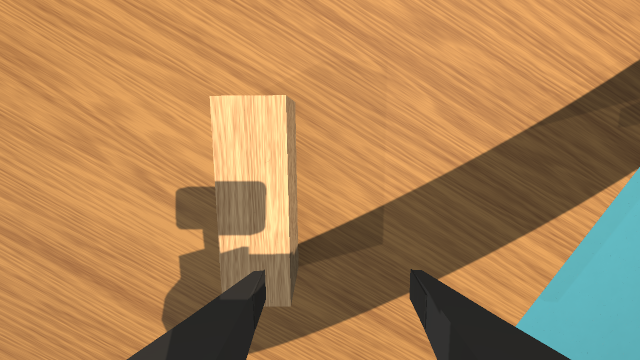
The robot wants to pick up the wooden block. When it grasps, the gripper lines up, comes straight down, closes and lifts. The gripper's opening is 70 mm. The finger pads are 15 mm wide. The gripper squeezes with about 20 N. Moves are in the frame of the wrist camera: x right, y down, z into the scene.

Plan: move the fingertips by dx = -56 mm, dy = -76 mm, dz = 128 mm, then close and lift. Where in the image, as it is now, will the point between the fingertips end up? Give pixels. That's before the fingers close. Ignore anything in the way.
(265, 151)

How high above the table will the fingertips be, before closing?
46 mm

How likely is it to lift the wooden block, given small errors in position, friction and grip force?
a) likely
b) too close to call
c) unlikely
b
